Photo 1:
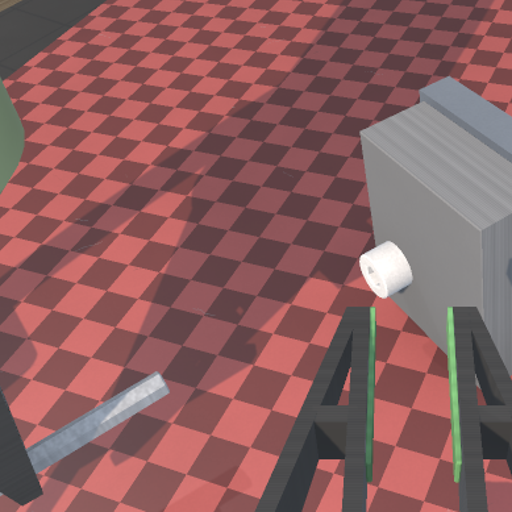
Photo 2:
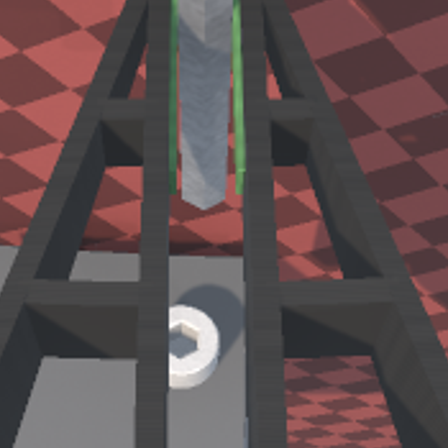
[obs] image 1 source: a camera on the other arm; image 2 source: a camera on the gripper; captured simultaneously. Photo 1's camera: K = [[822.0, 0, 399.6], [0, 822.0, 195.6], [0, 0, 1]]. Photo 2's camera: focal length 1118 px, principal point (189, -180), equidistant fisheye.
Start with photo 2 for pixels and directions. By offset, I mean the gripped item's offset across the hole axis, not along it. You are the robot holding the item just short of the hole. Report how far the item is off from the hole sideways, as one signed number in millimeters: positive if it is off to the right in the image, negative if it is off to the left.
+4 mm
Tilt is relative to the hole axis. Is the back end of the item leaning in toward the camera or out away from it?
away
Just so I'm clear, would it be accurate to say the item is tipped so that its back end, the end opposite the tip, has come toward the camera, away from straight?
No
